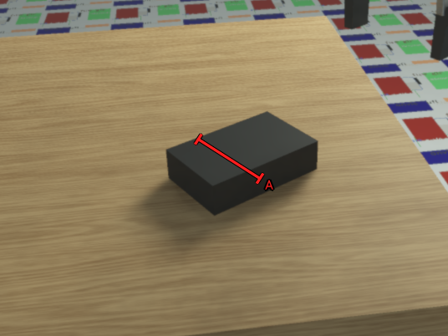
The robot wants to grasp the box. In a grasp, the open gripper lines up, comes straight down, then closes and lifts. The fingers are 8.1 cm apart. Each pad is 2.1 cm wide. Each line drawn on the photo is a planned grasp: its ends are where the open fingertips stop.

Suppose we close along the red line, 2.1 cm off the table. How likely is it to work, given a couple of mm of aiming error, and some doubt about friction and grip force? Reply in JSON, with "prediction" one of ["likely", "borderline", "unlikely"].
{"prediction": "likely"}
